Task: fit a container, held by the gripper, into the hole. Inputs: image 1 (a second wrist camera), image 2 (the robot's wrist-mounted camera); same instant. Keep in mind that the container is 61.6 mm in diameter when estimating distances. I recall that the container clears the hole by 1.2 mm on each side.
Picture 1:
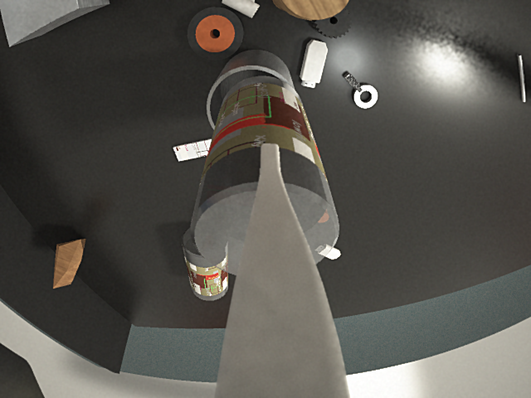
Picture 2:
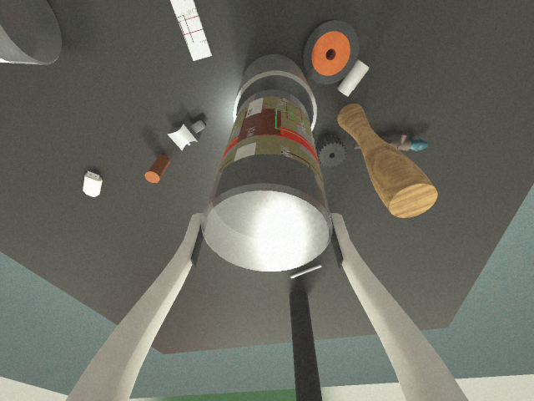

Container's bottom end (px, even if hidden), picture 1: (262,113)
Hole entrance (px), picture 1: (252,110)
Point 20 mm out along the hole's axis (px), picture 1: (250,121)
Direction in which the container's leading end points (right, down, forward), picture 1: [-0.02, -0.68, 0.73]
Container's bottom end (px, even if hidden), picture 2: (272,127)
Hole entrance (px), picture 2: (274,117)
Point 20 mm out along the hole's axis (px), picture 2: (275,127)
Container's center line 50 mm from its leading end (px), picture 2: (270,158)
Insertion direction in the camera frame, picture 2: [0.00, -0.65, 0.76]
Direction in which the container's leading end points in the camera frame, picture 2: [0.04, -0.67, 0.74]
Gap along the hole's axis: 2 mm
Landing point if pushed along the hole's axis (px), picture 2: (272,126)
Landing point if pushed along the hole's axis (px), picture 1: (262,113)

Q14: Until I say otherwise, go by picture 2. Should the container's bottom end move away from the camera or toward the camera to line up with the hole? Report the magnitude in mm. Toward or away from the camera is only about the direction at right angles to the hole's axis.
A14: Toward, 7 mm

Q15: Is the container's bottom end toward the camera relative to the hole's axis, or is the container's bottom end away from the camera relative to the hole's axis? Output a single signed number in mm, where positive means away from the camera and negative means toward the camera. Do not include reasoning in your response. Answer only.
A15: 7

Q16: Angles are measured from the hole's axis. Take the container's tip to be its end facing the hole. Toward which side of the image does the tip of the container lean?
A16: Right

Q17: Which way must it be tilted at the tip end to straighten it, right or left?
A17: left

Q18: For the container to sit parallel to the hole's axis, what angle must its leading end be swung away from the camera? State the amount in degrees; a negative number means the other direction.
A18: 1

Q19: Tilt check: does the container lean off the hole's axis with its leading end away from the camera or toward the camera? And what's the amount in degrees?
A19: Toward, 1°

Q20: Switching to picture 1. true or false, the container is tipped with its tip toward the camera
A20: true

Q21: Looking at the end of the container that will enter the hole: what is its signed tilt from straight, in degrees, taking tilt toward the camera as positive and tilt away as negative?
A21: 2°
